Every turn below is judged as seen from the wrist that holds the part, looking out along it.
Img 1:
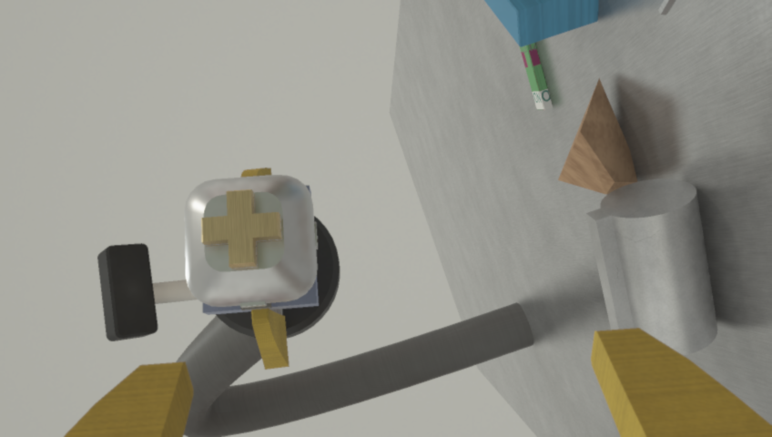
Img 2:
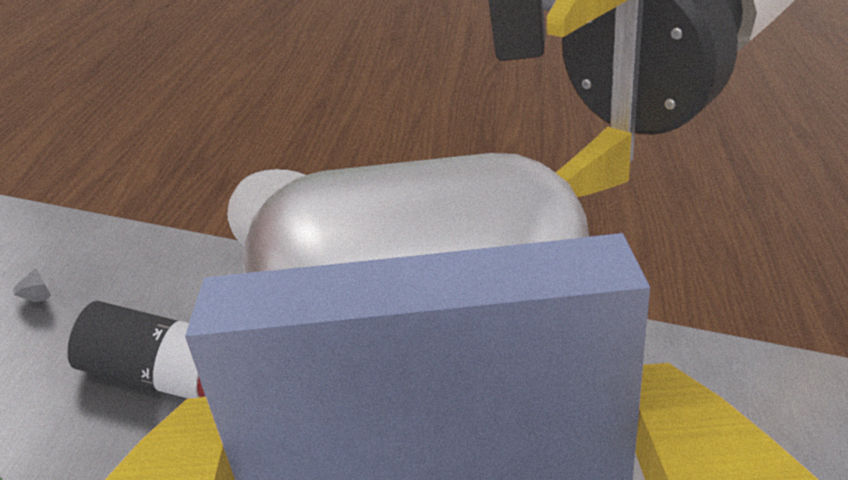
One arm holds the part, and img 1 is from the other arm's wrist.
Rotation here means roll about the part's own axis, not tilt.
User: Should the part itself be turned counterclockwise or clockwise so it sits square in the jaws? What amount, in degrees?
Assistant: 2.1° clockwise

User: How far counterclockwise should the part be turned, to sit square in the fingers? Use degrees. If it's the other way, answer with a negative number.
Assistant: -2.1
